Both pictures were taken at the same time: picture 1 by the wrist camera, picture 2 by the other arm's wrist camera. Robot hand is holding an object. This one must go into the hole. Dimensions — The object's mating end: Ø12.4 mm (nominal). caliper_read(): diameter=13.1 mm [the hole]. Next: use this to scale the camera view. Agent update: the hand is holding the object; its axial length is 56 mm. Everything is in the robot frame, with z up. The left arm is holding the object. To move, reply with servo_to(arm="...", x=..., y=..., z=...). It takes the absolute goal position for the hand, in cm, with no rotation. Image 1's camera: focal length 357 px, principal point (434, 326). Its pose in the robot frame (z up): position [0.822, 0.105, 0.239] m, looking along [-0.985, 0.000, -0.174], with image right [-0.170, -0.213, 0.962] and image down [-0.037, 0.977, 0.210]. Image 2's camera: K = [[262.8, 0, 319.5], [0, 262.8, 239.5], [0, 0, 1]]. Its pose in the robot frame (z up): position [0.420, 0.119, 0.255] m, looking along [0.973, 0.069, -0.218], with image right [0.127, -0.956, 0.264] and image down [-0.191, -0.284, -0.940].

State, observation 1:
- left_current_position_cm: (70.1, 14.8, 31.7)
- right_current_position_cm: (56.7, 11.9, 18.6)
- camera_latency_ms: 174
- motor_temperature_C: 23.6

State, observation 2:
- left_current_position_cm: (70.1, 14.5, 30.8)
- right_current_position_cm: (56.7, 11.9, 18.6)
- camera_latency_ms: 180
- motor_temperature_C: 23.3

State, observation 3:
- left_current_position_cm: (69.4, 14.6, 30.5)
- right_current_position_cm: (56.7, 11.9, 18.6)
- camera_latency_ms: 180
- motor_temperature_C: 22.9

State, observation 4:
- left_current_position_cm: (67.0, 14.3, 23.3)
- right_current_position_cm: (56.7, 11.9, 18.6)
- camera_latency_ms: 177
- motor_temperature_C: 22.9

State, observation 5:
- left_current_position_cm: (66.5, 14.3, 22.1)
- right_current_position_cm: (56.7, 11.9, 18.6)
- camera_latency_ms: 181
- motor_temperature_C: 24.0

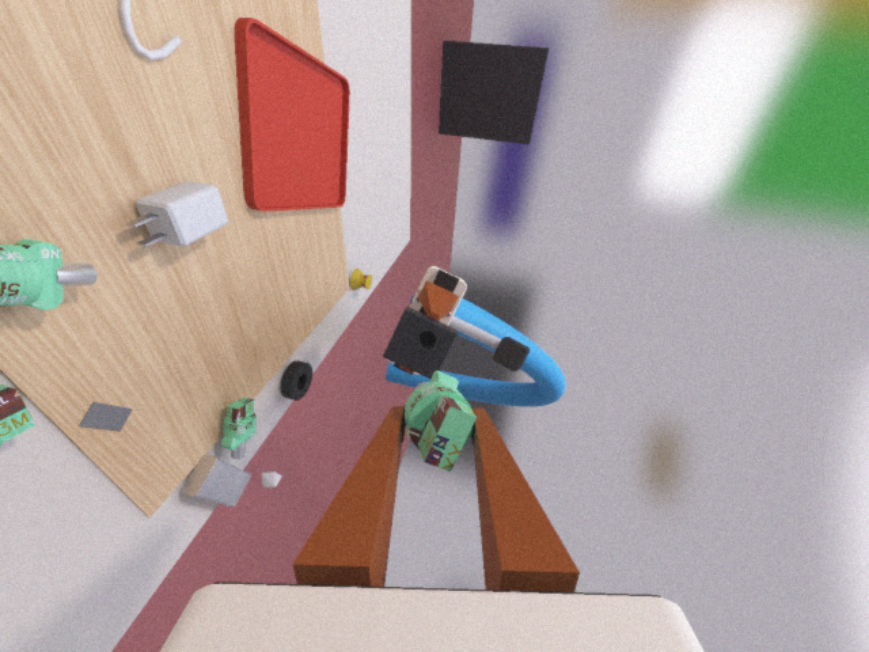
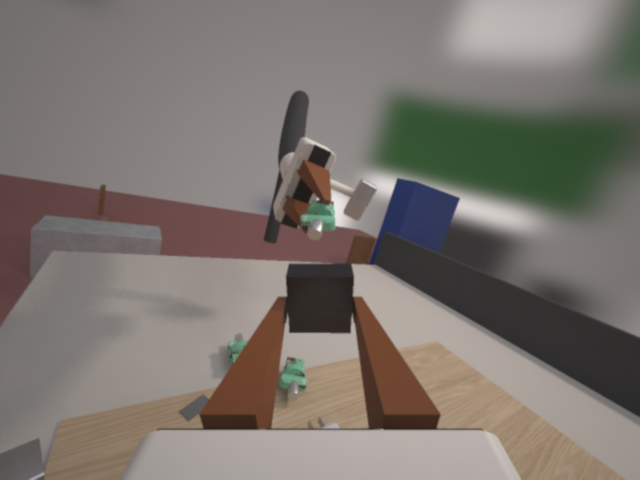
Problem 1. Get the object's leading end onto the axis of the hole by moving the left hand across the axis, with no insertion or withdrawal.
servo_to(arm="left", x=66.8, y=13.1, z=21.7)
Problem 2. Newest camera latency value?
181 ms
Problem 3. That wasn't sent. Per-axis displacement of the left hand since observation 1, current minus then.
(-3.6, -0.5, -9.6)
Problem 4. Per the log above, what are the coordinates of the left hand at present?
(66.5, 14.3, 22.1)
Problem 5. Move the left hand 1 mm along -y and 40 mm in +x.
servo_to(arm="left", x=70.5, y=14.2, z=22.1)
